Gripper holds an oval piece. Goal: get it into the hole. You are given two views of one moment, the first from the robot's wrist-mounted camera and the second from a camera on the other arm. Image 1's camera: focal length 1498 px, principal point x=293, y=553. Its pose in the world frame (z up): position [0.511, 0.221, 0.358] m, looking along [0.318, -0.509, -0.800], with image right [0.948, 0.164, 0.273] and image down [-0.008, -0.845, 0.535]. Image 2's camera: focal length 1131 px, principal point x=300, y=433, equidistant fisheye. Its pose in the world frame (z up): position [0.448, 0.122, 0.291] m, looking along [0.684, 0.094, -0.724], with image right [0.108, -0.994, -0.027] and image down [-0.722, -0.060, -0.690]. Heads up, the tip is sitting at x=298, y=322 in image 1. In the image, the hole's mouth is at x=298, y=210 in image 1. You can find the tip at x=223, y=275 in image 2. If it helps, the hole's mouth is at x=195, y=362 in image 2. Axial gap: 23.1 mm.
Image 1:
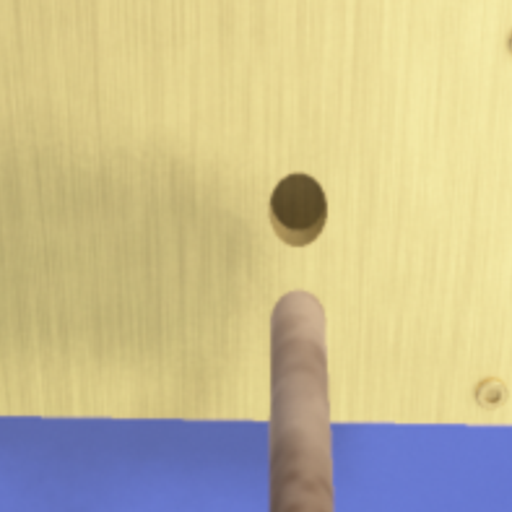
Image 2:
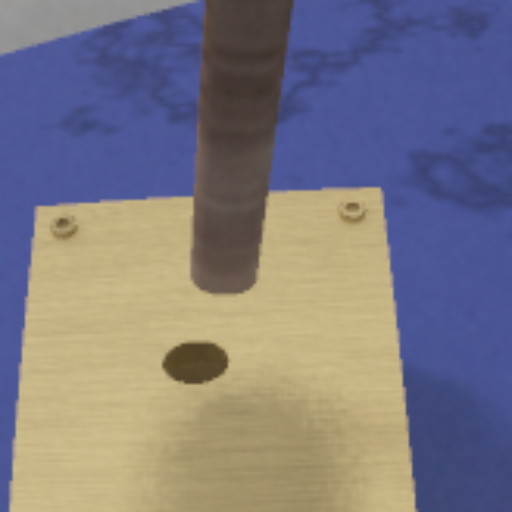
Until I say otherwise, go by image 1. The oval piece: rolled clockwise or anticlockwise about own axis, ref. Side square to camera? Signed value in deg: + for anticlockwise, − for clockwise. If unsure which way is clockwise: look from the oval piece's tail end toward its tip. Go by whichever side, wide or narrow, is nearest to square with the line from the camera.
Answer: -3

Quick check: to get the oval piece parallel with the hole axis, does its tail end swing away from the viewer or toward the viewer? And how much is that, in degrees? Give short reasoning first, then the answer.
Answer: If it were straight, the oval piece would be seen about 25° from end-on
It's seen about 32° from end-on
Its tail end leans 32 - 25 = 7° away from the viewer, so its tip points toward the viewer
Final answer: 7° toward

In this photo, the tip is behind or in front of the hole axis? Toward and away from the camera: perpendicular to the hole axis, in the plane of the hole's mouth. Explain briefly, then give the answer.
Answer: Image 1: tip at x=298, y=322, hole at x=298, y=210
Image 2: tip at x=223, y=275, hole at x=195, y=362
Let g be the gap along the axis, d the offset away from image 1's camera, and s the offset to the right in image 1
s ≈ -0.1 mm
In image 1 it looks 13.9 mm out along the axis: 0.35 g + 0.94 d = 13.9
In image 2 it looks 11.4 mm out along the axis: 0.53 g - 0.11 d + 0.84 s = 11.4
Solving: g = 23.0 mm, d = 6.2 mm
Final answer: behind
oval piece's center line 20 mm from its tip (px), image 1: x=299, y=414
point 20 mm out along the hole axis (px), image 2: x=182, y=290
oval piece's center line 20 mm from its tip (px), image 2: x=231, y=183
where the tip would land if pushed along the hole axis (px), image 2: x=234, y=359
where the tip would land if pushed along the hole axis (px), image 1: x=297, y=252

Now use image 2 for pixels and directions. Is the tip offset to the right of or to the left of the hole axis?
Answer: right

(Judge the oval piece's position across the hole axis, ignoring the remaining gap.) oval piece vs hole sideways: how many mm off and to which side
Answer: 6.1 mm, right
